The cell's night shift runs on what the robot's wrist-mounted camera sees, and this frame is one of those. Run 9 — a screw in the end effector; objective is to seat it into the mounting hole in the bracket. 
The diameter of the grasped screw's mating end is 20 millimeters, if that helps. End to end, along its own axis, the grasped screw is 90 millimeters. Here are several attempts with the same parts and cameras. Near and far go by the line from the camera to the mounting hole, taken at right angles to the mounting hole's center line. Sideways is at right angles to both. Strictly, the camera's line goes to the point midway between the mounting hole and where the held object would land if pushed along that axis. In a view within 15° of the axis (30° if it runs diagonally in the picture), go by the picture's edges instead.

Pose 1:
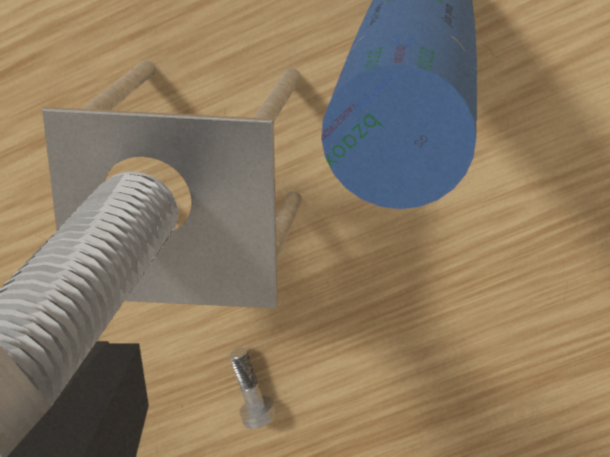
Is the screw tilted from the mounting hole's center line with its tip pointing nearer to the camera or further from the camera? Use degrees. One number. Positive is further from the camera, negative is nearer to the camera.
0

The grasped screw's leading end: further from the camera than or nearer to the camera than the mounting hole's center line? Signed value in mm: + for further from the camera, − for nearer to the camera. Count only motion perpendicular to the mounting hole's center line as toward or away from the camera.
0.0

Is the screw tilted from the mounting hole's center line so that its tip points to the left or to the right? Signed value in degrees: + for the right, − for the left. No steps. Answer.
0
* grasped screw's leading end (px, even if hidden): [138, 208]

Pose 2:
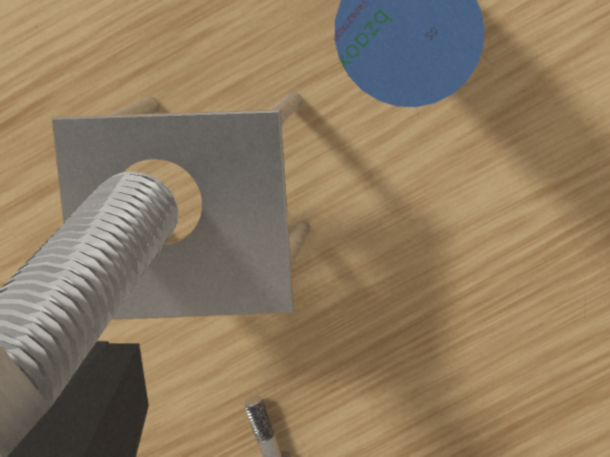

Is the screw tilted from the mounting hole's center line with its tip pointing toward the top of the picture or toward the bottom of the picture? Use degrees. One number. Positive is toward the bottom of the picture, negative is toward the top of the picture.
-10

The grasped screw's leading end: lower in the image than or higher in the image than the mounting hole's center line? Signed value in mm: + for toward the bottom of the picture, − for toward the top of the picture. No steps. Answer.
0.1

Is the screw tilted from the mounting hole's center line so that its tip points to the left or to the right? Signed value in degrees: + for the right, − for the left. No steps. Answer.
2
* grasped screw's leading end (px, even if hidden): [138, 208]

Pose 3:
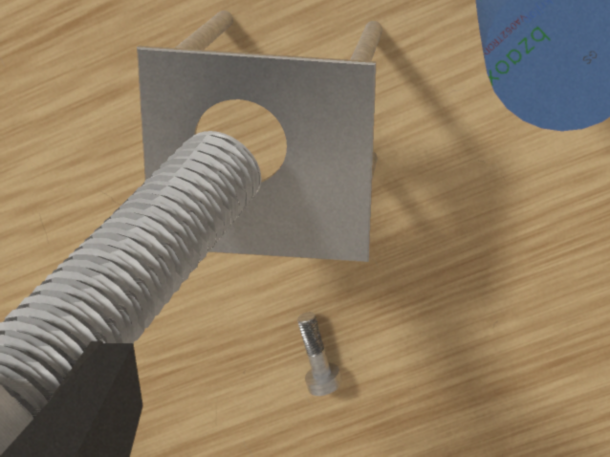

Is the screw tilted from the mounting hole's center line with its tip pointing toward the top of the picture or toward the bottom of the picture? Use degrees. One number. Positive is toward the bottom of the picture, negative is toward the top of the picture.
-11

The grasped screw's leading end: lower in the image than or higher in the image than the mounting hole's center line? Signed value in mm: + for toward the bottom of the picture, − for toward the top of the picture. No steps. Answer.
3.1

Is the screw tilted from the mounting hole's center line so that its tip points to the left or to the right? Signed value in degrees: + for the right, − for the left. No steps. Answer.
15
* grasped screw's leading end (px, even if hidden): [223, 166]

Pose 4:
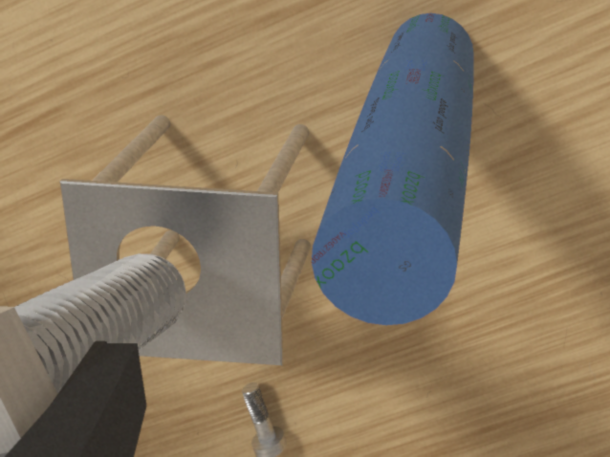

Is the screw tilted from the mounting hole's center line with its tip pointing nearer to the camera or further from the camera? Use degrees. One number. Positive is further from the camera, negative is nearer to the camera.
18

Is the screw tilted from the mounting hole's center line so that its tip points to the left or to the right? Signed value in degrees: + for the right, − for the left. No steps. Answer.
11
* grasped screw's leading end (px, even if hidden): [146, 293]

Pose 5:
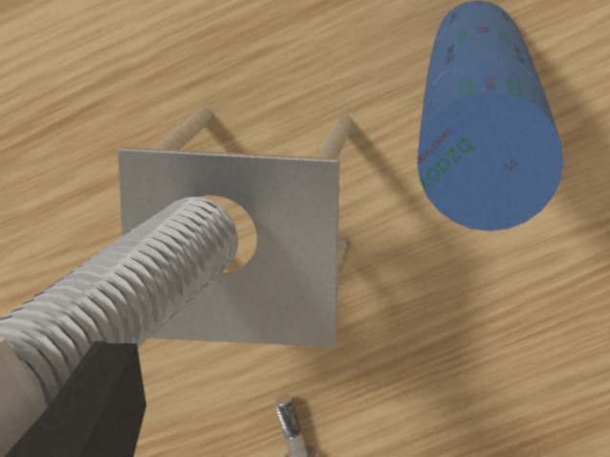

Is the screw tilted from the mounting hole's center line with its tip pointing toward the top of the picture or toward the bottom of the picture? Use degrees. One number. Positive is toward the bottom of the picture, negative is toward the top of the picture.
1

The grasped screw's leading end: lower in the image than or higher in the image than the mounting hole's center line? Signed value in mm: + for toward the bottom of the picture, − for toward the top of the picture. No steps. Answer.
-4.5

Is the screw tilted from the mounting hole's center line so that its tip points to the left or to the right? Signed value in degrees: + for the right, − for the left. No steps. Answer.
10
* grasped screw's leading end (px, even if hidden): [201, 234]

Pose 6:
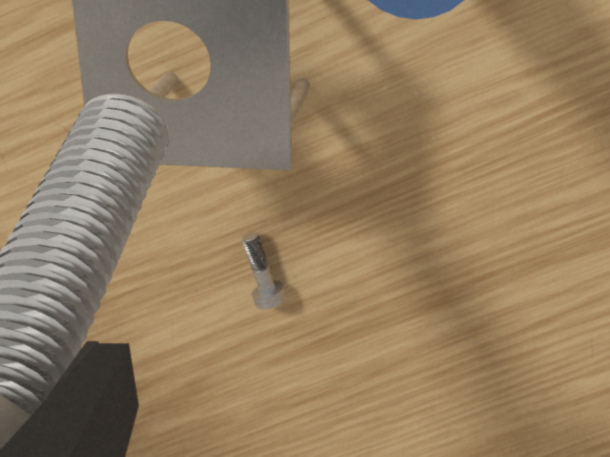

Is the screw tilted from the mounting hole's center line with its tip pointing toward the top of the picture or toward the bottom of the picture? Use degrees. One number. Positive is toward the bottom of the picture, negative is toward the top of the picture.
-18

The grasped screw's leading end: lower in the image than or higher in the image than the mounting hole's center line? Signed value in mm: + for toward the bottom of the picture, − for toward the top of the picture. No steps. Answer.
4.9
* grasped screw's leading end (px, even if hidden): [126, 126]
